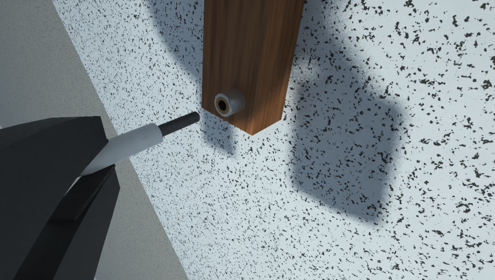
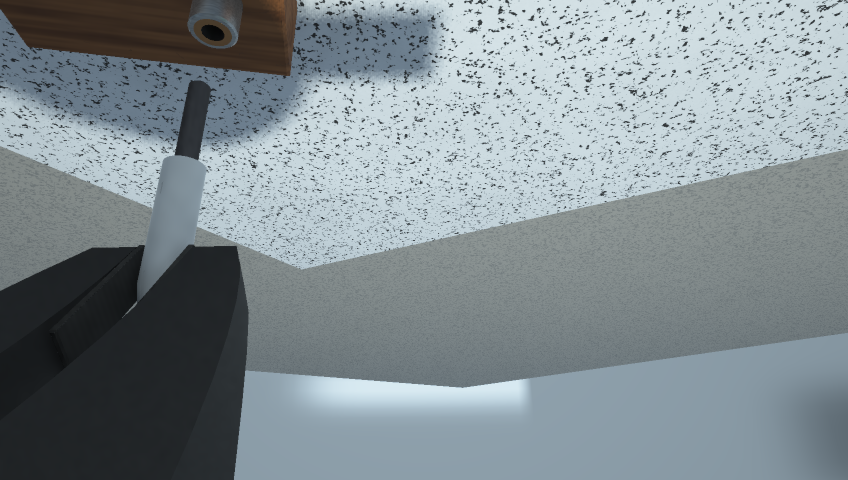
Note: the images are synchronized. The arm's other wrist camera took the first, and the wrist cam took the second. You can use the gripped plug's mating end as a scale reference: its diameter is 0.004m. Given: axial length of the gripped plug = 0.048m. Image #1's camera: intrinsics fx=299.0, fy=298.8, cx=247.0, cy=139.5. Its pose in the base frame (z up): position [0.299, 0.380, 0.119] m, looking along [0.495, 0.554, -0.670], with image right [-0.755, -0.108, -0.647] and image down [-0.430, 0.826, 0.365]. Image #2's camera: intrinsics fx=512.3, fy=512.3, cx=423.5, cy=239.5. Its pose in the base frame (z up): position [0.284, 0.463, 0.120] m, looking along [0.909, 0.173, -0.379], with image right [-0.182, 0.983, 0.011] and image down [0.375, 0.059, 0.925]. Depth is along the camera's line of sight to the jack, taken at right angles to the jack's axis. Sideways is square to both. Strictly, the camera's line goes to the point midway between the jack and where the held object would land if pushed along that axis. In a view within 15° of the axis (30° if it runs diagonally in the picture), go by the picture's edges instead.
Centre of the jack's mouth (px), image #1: (222, 105)
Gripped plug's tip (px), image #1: (197, 116)
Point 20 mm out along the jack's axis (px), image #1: (182, 121)
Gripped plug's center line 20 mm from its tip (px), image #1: (150, 135)
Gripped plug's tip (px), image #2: (200, 85)
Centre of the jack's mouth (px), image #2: (212, 32)
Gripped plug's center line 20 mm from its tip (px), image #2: (183, 175)
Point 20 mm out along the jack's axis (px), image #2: (197, 114)
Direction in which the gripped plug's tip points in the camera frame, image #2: [-0.01, -0.93, 0.38]
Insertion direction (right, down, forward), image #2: [-0.01, -0.93, 0.38]
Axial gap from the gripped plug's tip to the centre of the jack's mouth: 13.7 mm
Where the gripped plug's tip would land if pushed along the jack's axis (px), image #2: (210, 30)
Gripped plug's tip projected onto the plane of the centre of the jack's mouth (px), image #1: (223, 105)
